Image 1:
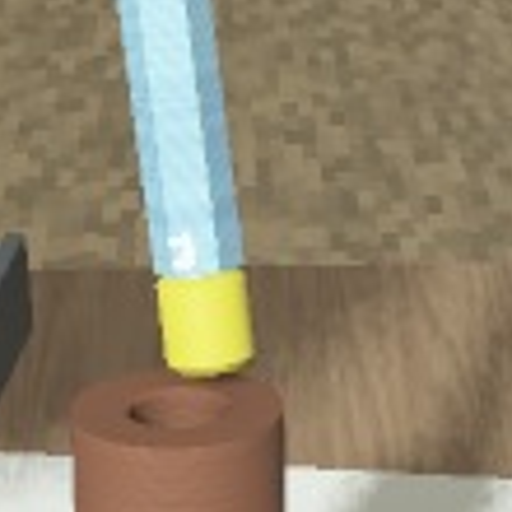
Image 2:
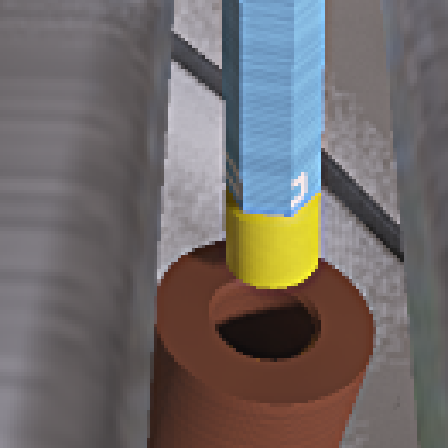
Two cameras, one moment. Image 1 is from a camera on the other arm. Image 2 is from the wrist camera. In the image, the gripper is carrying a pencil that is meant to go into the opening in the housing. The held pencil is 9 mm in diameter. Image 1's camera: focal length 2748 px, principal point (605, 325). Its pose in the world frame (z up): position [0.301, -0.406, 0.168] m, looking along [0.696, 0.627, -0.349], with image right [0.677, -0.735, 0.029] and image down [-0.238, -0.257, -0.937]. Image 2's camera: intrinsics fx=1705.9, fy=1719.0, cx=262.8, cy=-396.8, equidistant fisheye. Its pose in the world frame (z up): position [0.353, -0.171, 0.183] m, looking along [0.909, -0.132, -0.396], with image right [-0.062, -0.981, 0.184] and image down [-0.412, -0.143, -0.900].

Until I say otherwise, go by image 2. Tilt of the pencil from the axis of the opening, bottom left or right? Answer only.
right
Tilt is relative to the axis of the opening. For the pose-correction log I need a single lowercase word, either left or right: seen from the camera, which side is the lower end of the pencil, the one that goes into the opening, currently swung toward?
right
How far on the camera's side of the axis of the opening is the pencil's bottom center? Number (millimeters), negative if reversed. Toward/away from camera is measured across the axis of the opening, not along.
-4.3
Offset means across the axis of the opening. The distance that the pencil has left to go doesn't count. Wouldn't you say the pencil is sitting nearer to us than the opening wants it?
No
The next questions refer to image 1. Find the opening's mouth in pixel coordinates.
(177, 407)
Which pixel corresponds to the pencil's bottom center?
(212, 366)
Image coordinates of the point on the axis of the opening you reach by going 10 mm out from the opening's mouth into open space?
(175, 315)
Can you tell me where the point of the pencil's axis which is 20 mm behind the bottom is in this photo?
(187, 174)
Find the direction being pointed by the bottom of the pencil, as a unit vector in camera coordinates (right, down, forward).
[0.10, 0.97, 0.22]
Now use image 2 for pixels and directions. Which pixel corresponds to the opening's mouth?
(265, 318)
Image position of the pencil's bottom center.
(272, 262)
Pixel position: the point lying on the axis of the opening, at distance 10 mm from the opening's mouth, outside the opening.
(285, 247)
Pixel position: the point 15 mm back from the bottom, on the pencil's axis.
(272, 148)
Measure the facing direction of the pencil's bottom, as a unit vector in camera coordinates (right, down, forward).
[0.00, 0.92, 0.40]
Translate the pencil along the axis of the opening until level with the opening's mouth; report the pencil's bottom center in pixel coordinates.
(265, 285)
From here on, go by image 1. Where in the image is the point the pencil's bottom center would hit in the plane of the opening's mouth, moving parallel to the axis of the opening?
(213, 397)
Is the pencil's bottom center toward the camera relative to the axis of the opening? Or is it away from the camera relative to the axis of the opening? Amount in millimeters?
2.5 mm away
